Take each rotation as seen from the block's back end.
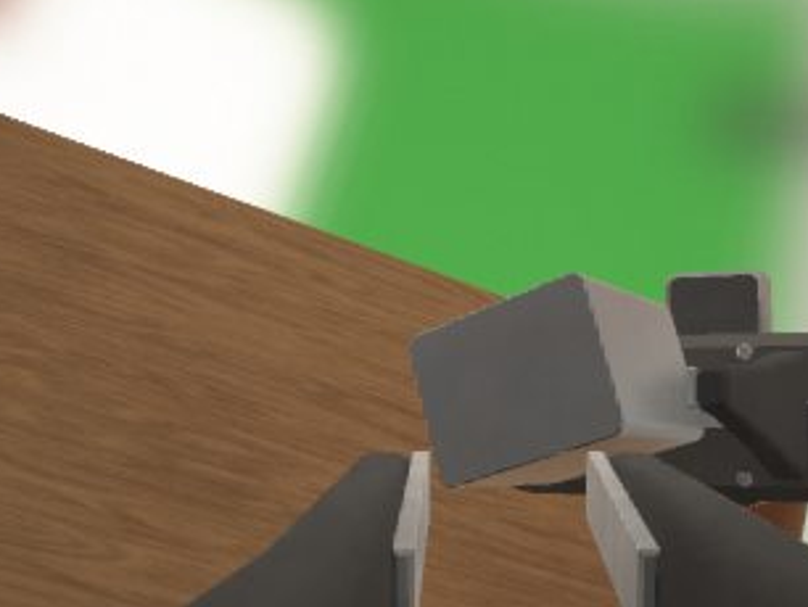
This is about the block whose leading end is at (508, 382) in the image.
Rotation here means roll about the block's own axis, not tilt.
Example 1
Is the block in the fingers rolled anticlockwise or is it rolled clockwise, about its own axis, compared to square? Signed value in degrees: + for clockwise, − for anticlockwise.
17
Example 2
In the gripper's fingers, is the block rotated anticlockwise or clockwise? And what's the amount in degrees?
Clockwise, 17°
